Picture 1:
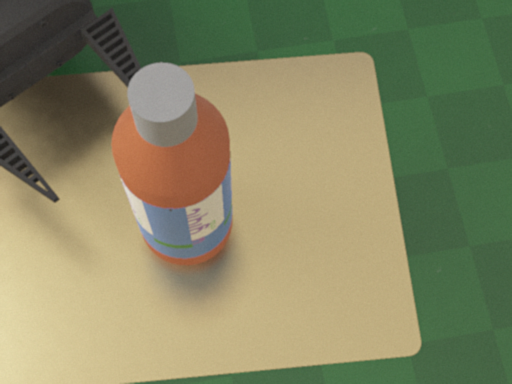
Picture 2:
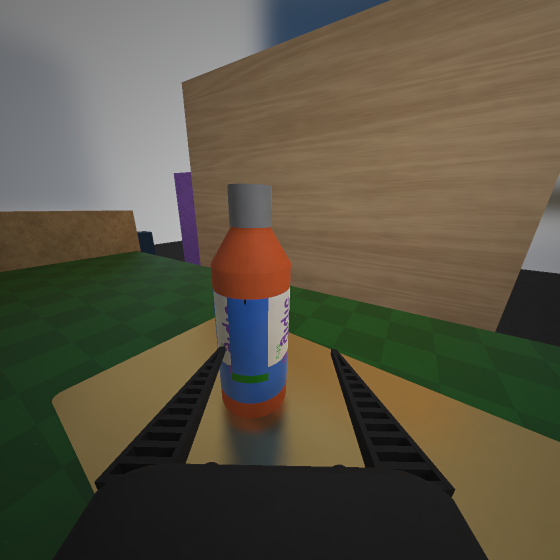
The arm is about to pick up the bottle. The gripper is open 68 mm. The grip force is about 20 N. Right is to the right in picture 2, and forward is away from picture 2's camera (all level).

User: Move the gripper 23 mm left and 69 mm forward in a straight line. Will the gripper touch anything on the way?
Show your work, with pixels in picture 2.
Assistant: Path of the gripper's tip: (278, 350) to (254, 303)
Height above the table: 66 mm to 66 mm
After 12 mm, a finger hits the bottle at (223, 336).
Answer: Yes.
